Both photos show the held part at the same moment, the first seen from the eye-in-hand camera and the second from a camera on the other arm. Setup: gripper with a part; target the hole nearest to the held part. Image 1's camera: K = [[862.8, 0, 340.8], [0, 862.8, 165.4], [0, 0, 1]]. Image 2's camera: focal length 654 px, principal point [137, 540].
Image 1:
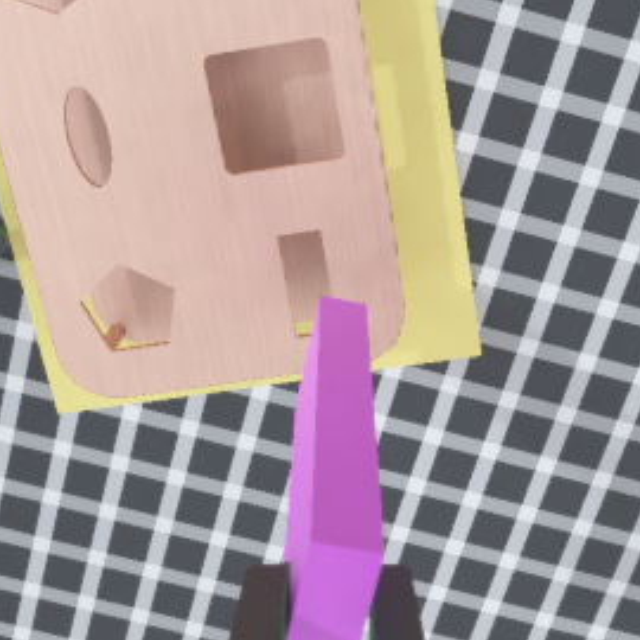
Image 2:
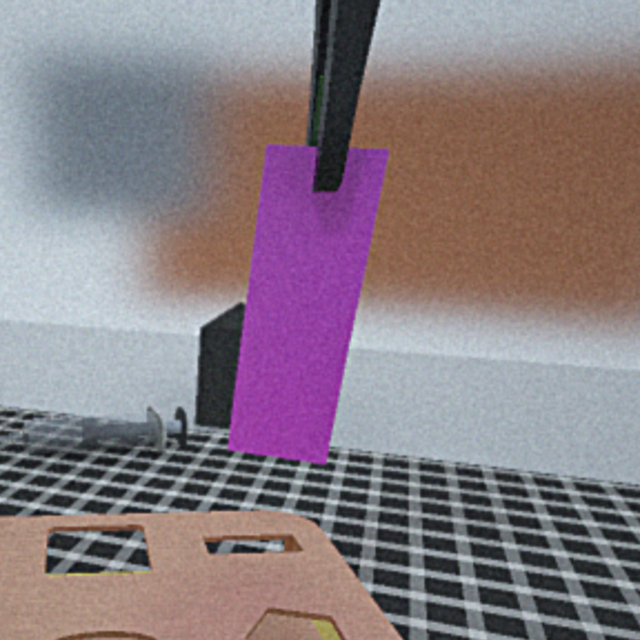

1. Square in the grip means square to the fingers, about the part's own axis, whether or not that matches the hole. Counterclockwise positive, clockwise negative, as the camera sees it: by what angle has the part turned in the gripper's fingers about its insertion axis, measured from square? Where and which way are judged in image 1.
-12.0°
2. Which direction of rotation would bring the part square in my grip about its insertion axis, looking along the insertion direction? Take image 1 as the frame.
Counterclockwise
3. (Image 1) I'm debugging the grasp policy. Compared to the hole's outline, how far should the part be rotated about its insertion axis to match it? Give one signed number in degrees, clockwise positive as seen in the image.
-21.3°
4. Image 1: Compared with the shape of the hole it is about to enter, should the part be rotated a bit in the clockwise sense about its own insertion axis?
No
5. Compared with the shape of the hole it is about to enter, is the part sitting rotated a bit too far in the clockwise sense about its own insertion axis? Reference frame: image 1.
Yes
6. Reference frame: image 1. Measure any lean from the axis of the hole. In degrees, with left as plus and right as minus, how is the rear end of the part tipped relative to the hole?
-1.7°
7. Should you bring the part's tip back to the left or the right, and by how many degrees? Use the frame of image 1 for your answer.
The right, 1.7°
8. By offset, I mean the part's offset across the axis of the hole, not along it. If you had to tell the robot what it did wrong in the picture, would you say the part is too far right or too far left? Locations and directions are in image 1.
I'd say it's too far right.
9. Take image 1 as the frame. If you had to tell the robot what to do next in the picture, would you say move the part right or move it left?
I'd say move it left.
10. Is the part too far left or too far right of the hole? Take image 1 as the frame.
right
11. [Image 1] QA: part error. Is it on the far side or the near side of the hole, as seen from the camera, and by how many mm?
Far side, 4.5 mm
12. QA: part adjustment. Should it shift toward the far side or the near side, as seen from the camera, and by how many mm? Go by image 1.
Near side, 4.5 mm
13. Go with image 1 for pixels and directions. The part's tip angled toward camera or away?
toward
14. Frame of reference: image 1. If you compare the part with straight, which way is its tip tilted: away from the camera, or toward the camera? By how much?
Toward the camera, 2.6 degrees
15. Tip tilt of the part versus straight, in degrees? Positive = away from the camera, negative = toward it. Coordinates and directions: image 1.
-2.6°
